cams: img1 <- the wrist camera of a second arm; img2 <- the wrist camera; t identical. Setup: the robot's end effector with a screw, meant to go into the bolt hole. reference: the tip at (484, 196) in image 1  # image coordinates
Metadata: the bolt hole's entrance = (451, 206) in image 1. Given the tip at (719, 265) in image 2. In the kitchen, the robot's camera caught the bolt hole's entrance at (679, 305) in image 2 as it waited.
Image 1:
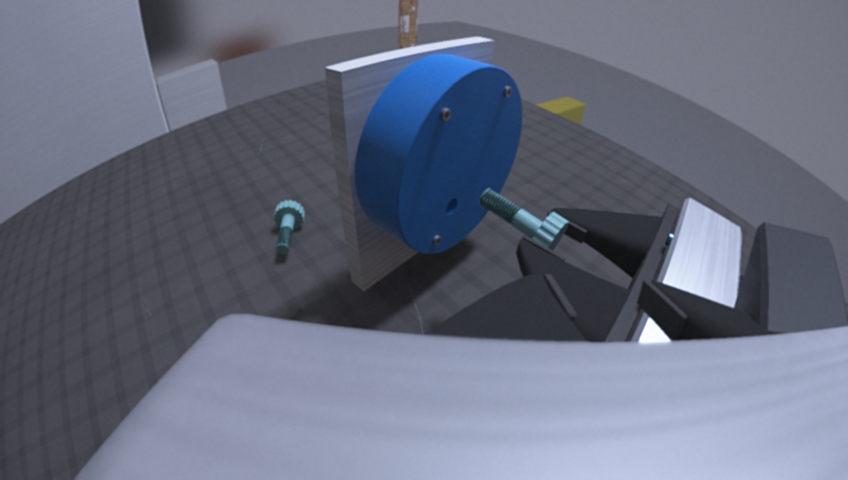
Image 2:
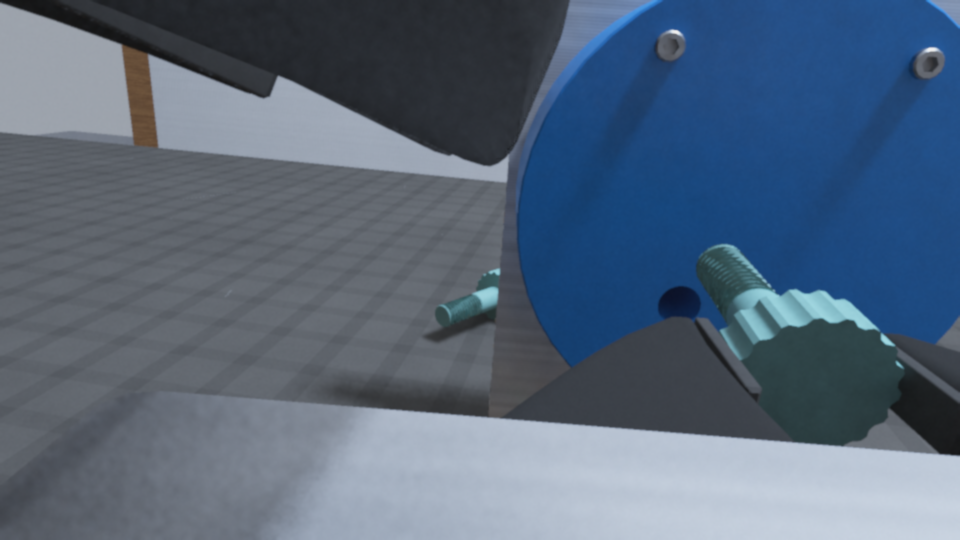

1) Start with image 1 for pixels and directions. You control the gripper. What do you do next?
Tilt the screw's rear end 5° up in the image and 3° toward the camera, pivoting on its tip. Move the screw 0.0105 m down in the image and 0.0092 m away from the camera. Then slide it straight in.
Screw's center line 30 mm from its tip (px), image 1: (545, 236)
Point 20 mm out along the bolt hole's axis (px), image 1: (487, 226)
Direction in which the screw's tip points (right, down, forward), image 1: [-0.73, -0.55, 0.40]
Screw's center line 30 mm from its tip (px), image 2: (795, 369)
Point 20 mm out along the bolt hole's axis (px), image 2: (711, 351)
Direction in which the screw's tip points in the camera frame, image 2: [0.06, -0.42, 0.91]
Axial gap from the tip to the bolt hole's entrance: 0.0162 m
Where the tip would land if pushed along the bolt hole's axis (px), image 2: (691, 238)
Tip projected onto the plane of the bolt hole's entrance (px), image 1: (453, 180)
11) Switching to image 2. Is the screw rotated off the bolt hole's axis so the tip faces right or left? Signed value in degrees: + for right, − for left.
1
